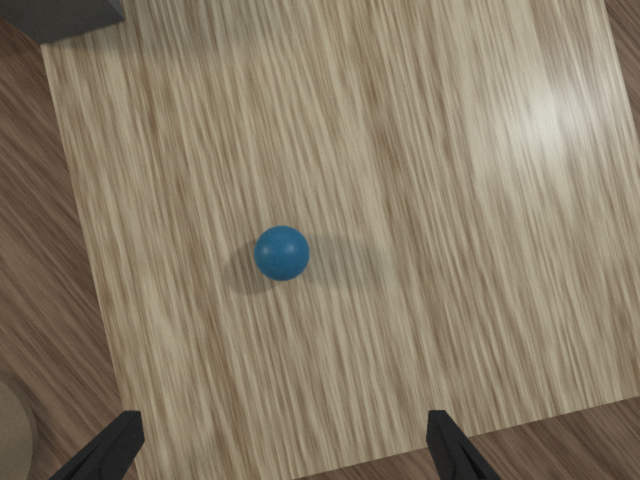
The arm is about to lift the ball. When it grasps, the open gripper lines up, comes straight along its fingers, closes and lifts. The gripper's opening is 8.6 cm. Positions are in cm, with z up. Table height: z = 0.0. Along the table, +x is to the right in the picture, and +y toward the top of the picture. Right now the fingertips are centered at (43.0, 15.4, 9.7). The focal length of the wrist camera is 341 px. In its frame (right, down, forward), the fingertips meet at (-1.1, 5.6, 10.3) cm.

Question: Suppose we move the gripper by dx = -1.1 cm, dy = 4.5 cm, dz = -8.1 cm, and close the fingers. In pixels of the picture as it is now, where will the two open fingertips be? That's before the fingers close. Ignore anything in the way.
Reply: (200, 263) and (359, 263)

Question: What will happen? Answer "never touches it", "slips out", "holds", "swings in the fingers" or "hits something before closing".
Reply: holds

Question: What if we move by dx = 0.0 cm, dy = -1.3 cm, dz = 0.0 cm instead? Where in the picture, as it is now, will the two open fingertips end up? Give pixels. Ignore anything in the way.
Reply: (141, 468) and (425, 467)

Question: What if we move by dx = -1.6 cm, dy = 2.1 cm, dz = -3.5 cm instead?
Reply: (148, 329) and (360, 328)

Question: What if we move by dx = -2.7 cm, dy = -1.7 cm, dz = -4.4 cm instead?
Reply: (131, 411) and (331, 410)

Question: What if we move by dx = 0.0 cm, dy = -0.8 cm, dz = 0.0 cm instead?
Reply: (142, 452) and (427, 452)
